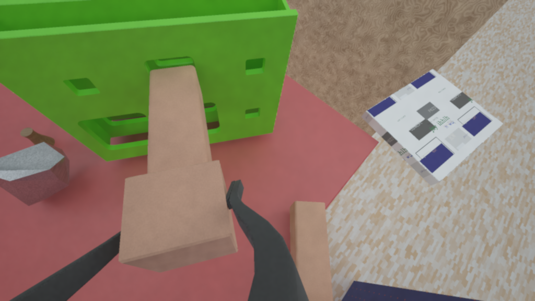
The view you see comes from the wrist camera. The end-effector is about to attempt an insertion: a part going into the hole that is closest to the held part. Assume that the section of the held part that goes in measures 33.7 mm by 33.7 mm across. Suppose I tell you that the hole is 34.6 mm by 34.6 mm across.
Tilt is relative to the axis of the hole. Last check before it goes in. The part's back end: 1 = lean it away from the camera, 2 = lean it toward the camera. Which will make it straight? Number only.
1
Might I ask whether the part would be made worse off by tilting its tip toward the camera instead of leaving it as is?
No
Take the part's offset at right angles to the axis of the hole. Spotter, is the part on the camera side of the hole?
No
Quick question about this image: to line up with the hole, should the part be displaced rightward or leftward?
It should be displaced leftward.
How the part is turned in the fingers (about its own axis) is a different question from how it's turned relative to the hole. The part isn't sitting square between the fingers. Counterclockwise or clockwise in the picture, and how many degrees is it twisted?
Clockwise, 16°
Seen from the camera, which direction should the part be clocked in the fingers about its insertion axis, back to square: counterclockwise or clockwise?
counterclockwise
